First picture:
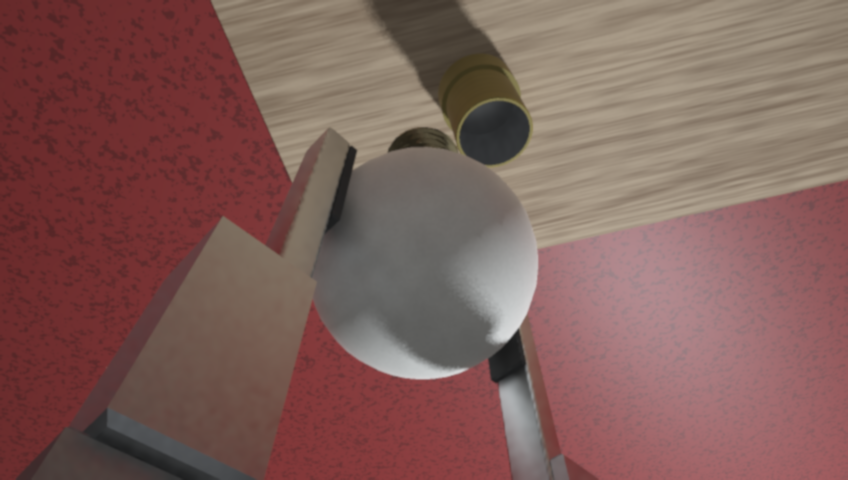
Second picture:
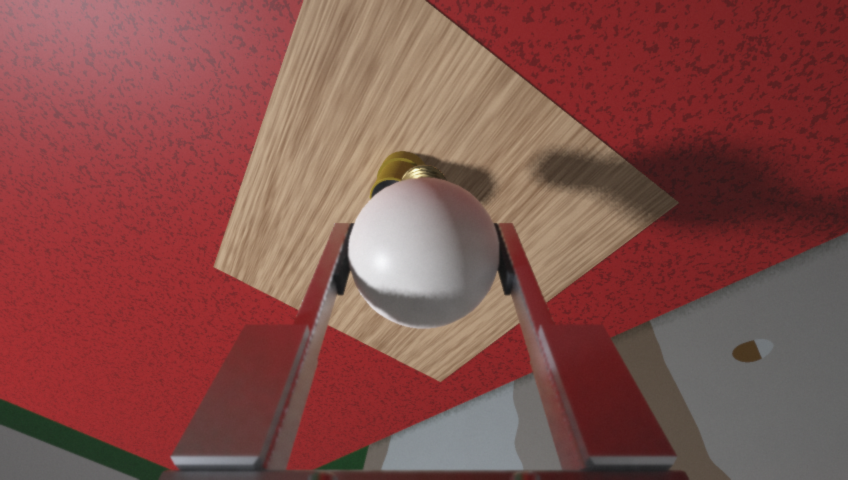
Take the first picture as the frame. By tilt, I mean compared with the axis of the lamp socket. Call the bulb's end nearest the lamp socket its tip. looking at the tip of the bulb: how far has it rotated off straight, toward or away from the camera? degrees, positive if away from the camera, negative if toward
+6.4°
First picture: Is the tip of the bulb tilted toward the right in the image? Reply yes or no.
yes
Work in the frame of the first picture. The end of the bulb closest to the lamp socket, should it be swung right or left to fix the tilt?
It should be swung left.
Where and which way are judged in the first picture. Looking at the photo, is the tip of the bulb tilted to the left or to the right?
To the right.
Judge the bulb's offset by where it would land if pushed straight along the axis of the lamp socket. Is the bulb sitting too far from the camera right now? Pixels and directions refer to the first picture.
No
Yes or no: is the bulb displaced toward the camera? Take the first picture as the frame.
Yes
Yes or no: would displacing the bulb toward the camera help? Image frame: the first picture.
No
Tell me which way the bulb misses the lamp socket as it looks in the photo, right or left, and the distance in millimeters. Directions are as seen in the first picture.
Left, 28 millimeters
